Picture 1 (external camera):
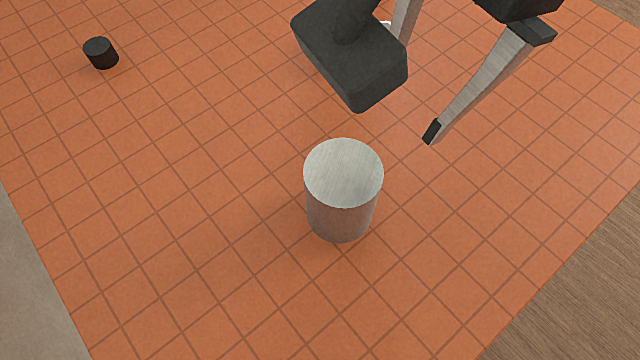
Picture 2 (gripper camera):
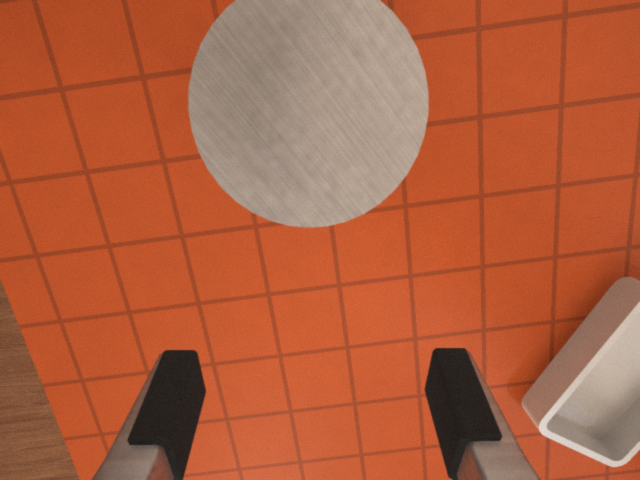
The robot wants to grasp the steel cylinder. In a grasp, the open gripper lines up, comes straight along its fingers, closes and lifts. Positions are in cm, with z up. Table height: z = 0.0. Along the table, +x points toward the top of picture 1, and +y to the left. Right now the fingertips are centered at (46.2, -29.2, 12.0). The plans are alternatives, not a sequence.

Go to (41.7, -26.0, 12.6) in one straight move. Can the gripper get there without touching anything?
Yes

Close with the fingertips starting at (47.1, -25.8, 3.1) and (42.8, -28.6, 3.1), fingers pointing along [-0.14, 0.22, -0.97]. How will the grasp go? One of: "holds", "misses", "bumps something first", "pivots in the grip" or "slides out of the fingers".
slides out of the fingers
